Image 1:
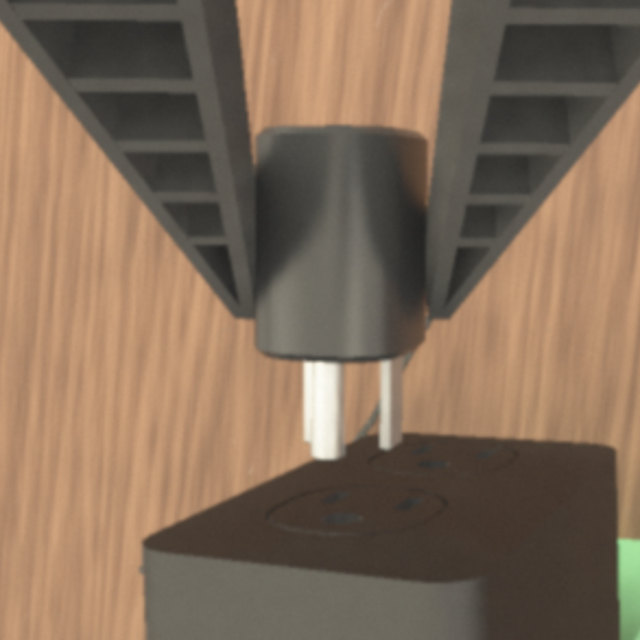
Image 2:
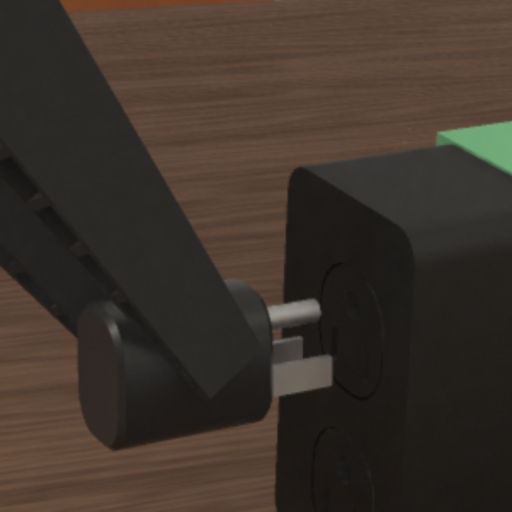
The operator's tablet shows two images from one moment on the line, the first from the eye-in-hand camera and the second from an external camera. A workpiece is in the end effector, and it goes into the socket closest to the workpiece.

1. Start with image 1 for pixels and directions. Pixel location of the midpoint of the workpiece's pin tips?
(341, 450)
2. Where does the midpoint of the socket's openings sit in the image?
(357, 508)
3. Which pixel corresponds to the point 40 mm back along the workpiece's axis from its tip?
(343, 189)
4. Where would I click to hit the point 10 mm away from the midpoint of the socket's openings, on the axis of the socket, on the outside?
(355, 444)
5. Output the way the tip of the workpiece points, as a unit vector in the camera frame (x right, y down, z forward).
[-0.01, 1.00, 0.07]
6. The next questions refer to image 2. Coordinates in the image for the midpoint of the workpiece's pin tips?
(317, 336)
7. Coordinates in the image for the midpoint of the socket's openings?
(350, 331)
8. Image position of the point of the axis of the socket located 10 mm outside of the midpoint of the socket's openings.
(309, 339)
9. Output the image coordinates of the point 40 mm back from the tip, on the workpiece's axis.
(139, 369)
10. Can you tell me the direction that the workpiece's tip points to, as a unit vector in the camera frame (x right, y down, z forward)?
[0.85, -0.10, 0.51]
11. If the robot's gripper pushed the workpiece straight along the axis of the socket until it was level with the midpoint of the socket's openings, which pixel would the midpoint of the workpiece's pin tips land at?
(355, 329)
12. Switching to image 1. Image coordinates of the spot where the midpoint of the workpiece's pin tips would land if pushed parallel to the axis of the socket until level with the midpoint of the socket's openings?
(343, 509)
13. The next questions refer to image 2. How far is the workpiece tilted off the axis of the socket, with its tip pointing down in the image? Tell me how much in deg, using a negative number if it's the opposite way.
1
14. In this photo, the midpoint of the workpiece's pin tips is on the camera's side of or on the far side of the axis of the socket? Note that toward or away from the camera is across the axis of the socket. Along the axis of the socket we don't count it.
Camera's side
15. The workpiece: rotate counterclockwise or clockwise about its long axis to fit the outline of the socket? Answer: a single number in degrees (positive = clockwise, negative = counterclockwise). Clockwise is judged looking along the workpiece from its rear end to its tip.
5
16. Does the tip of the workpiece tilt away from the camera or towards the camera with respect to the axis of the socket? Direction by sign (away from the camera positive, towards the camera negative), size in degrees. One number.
-2
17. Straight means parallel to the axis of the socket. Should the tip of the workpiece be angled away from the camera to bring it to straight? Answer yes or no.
yes
